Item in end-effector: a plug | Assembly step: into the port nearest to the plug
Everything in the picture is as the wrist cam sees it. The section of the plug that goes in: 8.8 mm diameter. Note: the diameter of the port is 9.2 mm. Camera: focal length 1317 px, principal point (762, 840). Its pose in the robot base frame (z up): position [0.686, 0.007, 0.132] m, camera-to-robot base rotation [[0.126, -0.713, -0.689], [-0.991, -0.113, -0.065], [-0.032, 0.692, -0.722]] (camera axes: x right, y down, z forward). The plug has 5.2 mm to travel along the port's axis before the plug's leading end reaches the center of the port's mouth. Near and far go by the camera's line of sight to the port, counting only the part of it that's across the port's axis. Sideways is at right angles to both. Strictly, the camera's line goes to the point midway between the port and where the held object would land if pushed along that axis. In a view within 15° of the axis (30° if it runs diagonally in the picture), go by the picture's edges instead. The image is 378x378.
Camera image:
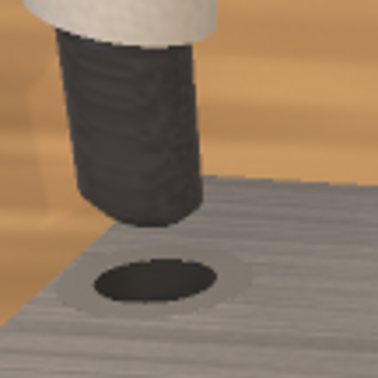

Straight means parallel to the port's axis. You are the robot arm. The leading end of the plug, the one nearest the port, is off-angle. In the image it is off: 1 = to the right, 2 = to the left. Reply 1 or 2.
2
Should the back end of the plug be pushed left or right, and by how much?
Left, 8°
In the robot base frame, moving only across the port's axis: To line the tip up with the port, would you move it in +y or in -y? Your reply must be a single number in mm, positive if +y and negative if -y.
0.0
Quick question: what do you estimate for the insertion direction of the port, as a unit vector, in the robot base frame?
[-1.00, -0.08, 0.00]
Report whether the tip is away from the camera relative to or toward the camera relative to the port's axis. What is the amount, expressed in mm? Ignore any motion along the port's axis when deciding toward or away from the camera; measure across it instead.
away, 0.9 mm
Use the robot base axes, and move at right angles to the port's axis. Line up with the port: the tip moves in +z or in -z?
+z
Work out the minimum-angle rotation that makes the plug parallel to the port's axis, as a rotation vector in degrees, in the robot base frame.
[0, 4, 11]
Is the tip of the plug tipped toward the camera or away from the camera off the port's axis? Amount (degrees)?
away, 9 degrees
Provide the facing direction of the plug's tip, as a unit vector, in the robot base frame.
[-0.99, 0.11, -0.07]
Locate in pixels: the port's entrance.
(156, 280)
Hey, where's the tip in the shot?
(143, 208)
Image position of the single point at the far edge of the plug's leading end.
(138, 188)
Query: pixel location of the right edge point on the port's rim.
(216, 274)
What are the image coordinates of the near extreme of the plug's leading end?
(147, 227)
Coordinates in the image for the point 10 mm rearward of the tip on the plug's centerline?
(128, 69)
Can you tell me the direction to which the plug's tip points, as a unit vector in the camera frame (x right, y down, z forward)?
[-0.24, 0.64, 0.73]
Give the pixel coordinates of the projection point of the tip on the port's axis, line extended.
(137, 212)
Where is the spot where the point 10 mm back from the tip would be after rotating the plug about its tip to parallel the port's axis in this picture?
(104, 61)
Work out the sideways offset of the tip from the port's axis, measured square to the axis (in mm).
1.0 mm
